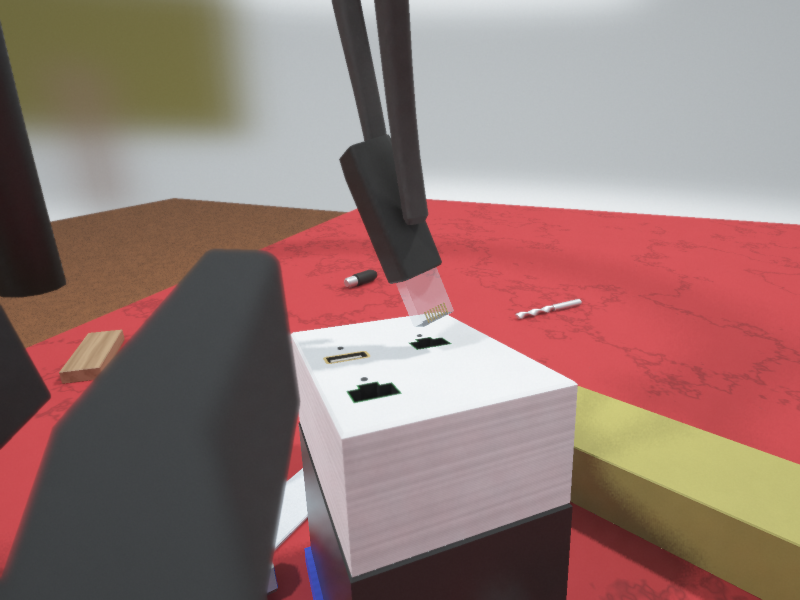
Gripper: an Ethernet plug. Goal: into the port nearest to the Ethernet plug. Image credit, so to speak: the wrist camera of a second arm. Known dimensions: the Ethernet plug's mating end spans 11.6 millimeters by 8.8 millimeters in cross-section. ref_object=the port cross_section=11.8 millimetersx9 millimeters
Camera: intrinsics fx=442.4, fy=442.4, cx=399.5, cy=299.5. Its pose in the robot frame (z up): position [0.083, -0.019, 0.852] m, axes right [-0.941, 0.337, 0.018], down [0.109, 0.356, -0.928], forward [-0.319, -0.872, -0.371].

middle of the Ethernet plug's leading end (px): (433, 319)
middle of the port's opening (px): (429, 343)
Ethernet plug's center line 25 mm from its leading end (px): (403, 243)
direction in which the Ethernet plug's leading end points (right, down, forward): [0.38, 0.92, 0.12]

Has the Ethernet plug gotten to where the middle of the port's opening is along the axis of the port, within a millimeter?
no
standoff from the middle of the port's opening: 10.1 mm
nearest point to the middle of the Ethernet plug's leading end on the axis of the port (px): (429, 313)
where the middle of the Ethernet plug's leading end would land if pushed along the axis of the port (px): (434, 350)

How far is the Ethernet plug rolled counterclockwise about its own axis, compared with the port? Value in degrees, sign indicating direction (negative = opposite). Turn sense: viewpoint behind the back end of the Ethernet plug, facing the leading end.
5.7

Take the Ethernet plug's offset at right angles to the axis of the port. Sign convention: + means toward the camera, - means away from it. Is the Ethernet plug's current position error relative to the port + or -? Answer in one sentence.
The error is +.

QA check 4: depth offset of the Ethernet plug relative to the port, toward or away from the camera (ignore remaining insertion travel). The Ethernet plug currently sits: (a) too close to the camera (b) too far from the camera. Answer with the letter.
a

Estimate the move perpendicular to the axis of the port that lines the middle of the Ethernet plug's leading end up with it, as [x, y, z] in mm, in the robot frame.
[-1.3, -6.6, -1.0]

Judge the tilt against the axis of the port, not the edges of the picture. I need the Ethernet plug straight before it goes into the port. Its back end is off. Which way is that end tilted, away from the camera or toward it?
Away from the camera.

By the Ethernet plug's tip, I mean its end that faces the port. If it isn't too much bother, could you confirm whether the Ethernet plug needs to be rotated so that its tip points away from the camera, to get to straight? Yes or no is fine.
Yes

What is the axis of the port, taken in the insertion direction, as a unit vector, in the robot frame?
[0.00, 0.15, -0.99]
